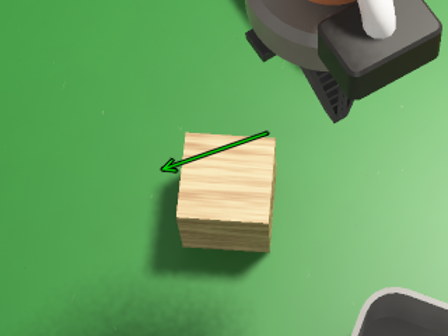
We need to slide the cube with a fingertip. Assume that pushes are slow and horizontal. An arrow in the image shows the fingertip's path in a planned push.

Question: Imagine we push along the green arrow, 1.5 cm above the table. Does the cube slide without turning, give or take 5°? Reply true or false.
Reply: false
